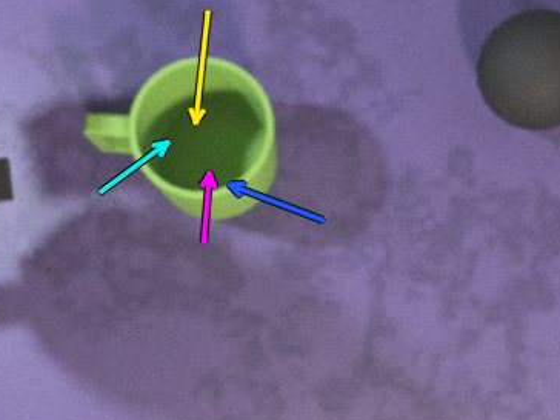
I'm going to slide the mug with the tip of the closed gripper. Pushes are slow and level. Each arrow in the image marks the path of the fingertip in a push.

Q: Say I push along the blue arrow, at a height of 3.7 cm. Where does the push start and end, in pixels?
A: From [322, 219] to [230, 184]

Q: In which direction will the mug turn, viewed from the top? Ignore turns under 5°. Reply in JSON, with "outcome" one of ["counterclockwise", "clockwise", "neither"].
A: {"outcome": "clockwise"}
